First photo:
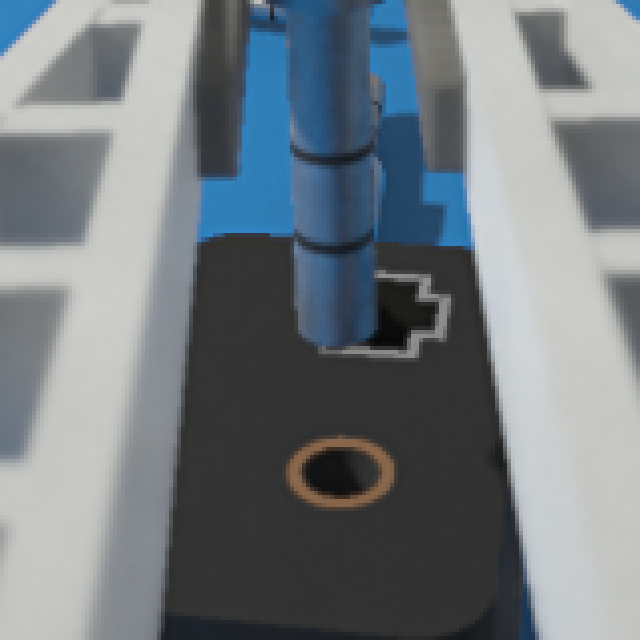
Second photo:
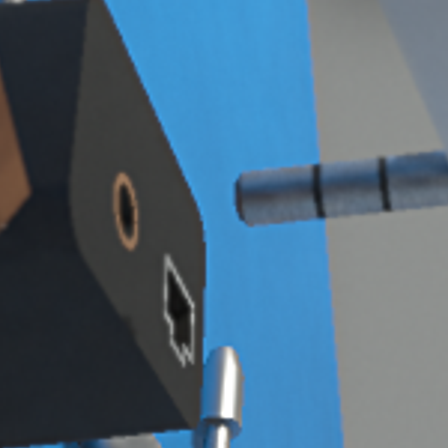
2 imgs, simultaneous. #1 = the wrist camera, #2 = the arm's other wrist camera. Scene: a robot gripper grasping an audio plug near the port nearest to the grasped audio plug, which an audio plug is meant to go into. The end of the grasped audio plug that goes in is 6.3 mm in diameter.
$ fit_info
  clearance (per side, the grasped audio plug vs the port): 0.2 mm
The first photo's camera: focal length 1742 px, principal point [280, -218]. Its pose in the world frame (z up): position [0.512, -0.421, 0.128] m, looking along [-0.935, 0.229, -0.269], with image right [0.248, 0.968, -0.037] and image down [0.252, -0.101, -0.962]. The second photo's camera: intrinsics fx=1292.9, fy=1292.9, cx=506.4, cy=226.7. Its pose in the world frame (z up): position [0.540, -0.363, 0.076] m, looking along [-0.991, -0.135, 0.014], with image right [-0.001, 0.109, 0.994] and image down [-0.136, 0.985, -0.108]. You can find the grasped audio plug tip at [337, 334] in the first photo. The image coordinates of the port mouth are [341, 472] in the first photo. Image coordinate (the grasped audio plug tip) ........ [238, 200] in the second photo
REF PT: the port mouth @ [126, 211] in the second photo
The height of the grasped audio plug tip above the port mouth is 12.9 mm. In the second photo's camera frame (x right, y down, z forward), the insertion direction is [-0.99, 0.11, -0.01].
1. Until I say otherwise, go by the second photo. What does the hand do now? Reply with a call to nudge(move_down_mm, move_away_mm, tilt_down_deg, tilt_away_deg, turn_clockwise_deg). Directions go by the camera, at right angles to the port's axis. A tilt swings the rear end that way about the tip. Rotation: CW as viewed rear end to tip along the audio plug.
nudge(-0.1, 0.0, 0, 0, 0)

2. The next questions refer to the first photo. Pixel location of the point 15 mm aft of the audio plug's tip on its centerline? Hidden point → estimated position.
[332, 164]

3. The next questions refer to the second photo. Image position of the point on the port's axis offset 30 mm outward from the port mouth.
[386, 183]

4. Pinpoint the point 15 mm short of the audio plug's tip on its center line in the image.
[368, 186]

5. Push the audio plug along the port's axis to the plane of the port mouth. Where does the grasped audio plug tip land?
[126, 212]

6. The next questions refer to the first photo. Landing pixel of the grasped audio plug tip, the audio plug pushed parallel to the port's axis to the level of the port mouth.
[342, 472]
